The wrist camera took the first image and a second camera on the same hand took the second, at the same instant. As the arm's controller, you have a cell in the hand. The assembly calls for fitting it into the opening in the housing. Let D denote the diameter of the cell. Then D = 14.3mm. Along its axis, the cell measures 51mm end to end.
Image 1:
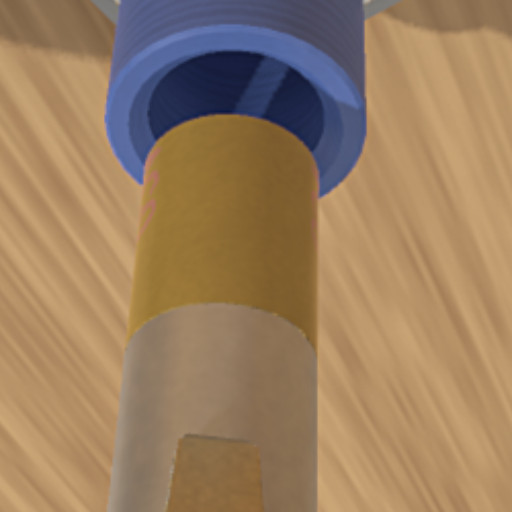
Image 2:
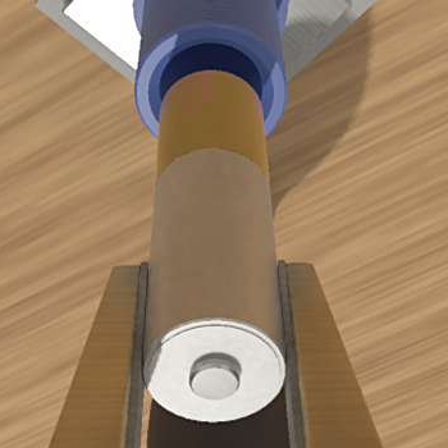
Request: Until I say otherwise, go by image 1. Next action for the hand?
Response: It's lined up and straight, so push it straight in.
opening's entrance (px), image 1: [235, 131]
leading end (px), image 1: [231, 176]
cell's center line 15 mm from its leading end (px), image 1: [224, 315]
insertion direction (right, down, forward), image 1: [0.00, -0.76, 0.66]
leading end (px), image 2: [211, 114]
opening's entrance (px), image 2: [211, 94]
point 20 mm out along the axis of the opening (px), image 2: [211, 172]
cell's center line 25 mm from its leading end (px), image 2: [212, 222]
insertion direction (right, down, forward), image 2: [-0.03, -0.58, 0.81]
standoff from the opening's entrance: 5 mm
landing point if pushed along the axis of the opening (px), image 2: [211, 95]
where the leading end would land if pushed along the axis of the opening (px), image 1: [234, 131]

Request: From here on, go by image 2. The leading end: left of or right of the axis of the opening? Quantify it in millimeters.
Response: 0 mm
